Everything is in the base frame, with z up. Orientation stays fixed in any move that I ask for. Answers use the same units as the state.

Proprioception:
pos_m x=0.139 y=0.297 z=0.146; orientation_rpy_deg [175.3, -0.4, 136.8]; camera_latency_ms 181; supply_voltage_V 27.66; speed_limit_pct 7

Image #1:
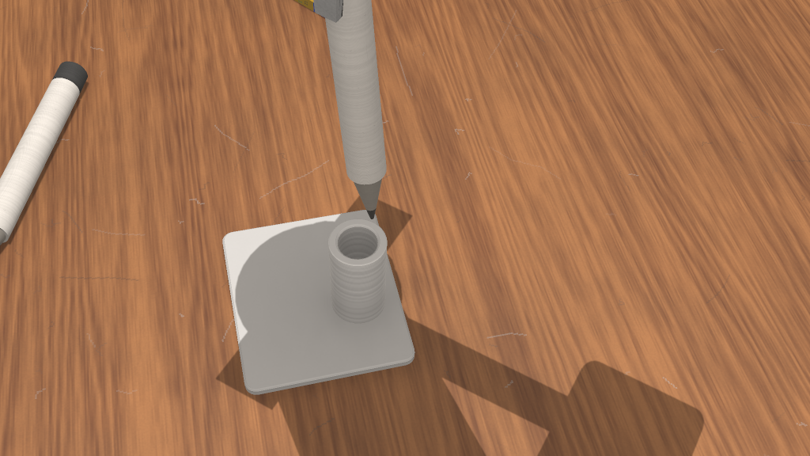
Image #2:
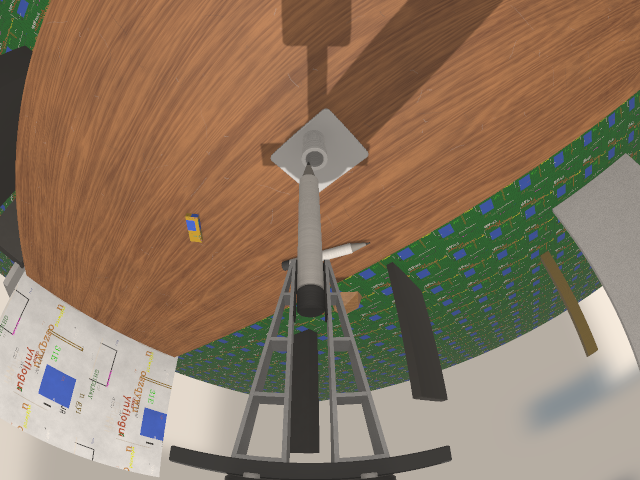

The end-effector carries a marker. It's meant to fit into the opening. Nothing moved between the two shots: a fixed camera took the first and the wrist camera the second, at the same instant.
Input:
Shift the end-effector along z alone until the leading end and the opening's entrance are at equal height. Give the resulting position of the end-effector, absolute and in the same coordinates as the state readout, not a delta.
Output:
x=0.139 y=0.297 z=0.136

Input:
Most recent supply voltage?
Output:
27.66 V
